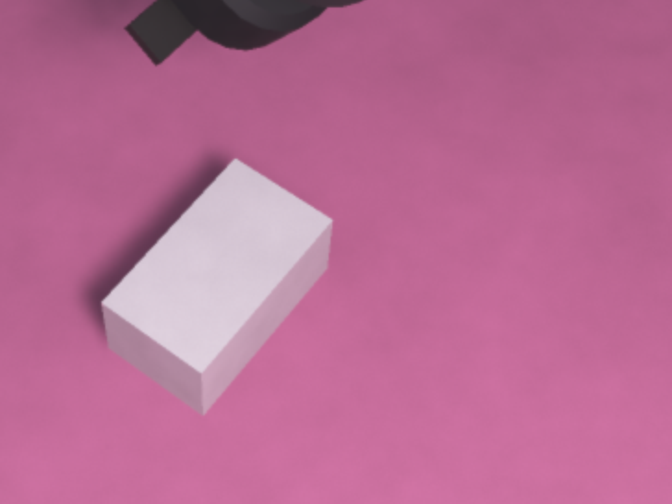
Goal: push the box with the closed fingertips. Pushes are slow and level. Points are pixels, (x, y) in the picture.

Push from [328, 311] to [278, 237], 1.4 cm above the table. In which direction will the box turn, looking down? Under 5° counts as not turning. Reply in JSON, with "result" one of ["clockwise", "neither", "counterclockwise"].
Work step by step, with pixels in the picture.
In the picture, it goes mostly up.
The center of mass is at [219, 284]. Projected to the push's height, it's at [219, 291].
The push's line passes right of the center of mass.
Pushing up, right of the center of mass, turns it counterclockwise.
Answer: {"result": "counterclockwise"}
